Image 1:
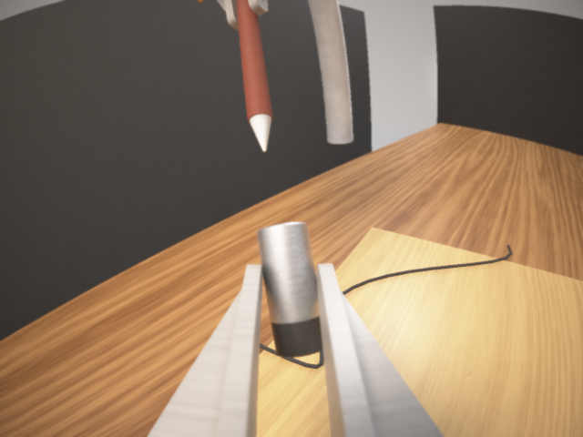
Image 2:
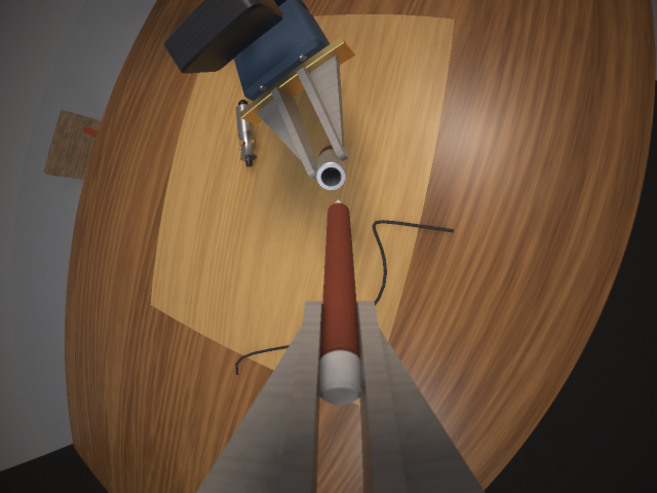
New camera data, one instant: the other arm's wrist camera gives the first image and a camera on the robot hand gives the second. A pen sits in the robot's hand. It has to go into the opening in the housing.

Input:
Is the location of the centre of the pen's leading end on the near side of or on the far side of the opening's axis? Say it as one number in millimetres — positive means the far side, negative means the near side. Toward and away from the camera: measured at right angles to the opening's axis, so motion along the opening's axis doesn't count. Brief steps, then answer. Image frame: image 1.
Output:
Image 1: leading end at [264, 150], opening at [281, 227]
Image 2: leading end at [338, 200], opening at [331, 176]
Let g be the gap along the axis, d the offset away from image 1's camera, and s the offset to the right in image 1
s ≈ -1.9 mm
In image 1 it looks 27.5 mm out along the axis: 0.99 g - 0.13 d = 27.5
In image 2 it looks 11.0 mm out along the axis: 0.33 g + 0.76 d + 0.56 s = 11.0
Solving: g = 28.3 mm, d = 3.6 mm
Answer: 3.6
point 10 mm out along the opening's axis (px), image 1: [277, 197]
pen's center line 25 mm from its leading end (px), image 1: [257, 93]
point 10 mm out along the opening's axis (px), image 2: [330, 183]
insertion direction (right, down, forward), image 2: [0.01, -0.55, 0.84]
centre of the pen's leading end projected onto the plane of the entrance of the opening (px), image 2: [337, 180]
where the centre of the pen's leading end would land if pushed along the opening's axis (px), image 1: [276, 229]
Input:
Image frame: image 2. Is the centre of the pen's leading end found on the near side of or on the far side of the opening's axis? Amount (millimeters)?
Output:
1.8 mm to the far side
